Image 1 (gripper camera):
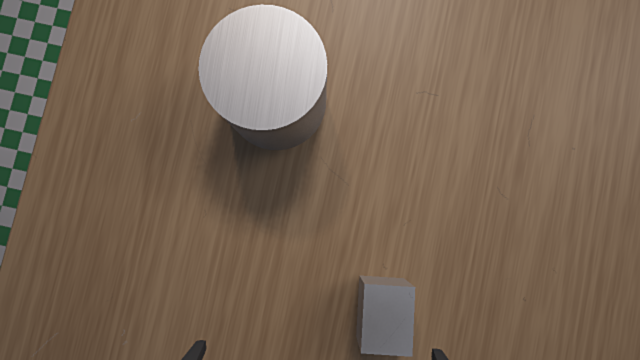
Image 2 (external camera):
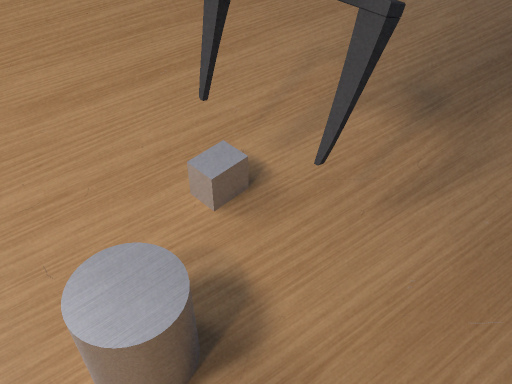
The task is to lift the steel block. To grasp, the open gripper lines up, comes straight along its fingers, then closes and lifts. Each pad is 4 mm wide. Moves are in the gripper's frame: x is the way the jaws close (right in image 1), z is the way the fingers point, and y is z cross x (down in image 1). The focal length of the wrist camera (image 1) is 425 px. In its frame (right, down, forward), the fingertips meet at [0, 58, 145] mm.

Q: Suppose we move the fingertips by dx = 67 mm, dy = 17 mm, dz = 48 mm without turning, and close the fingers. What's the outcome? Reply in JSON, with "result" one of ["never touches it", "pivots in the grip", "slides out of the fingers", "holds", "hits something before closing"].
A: {"result": "hits something before closing"}

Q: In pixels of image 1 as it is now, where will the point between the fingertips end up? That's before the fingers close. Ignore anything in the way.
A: [465, 317]

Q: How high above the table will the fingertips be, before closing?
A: 9 mm

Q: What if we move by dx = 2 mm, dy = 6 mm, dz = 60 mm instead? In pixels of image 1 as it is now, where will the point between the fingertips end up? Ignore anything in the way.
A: [326, 278]

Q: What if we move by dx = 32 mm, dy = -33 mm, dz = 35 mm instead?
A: [404, 224]
